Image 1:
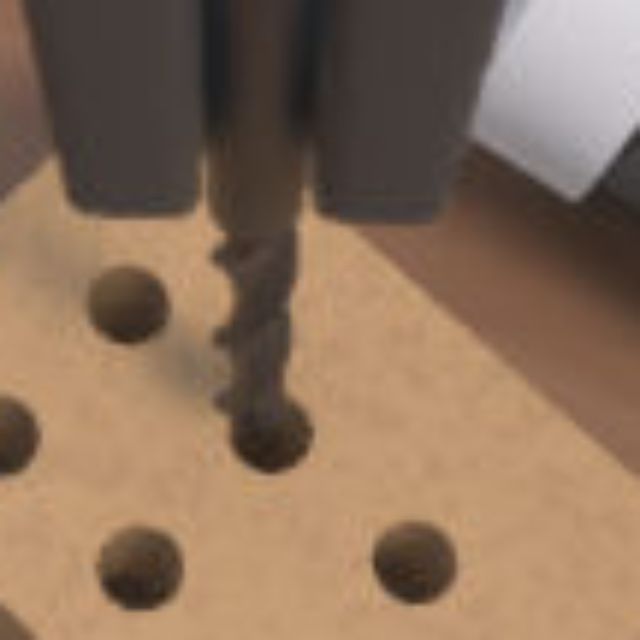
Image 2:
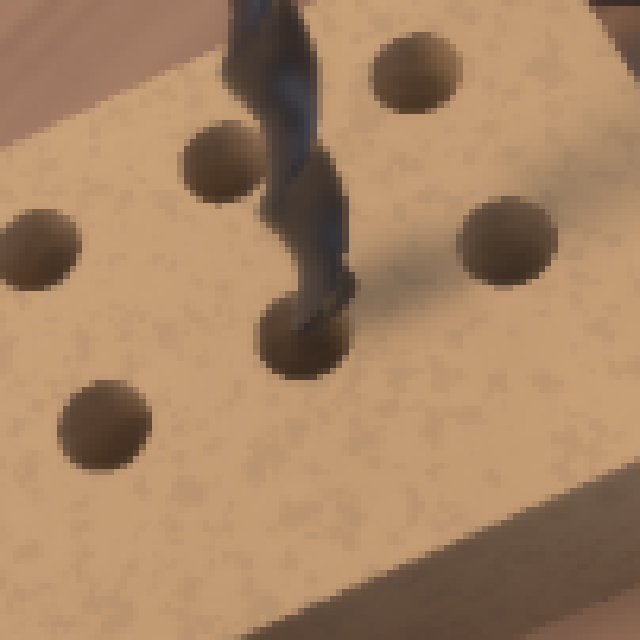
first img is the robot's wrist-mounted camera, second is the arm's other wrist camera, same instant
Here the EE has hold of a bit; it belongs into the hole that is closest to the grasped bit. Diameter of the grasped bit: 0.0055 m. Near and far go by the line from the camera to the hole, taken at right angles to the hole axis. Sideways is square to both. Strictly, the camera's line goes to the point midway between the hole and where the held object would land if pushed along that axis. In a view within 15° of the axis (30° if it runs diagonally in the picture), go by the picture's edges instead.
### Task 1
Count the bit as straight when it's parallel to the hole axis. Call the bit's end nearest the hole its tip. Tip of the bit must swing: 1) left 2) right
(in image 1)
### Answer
1
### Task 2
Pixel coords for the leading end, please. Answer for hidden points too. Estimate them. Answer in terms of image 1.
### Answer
[249, 409]
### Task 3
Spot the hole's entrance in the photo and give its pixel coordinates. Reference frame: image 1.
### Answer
[270, 432]
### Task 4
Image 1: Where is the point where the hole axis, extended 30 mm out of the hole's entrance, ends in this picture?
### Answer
[349, 285]
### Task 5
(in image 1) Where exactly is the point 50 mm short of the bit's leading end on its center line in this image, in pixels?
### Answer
[258, 88]
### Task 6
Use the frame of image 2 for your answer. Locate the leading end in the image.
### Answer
[324, 303]
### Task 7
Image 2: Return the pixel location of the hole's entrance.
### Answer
[303, 334]
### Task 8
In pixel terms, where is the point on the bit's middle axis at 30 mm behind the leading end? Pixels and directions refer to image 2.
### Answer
[254, 9]
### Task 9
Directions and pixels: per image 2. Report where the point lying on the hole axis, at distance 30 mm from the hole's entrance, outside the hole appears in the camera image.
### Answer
[189, 110]
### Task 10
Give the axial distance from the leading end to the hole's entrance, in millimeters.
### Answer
1.9 mm
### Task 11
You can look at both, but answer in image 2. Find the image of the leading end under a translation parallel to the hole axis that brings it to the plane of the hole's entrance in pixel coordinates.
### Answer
[330, 315]
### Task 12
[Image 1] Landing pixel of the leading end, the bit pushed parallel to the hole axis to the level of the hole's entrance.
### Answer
[245, 417]
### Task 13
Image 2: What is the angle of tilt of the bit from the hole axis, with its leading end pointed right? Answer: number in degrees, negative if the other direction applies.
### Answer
-6
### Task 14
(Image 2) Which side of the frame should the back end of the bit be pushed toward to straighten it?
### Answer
Left
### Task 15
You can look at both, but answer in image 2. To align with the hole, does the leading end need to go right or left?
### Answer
Left
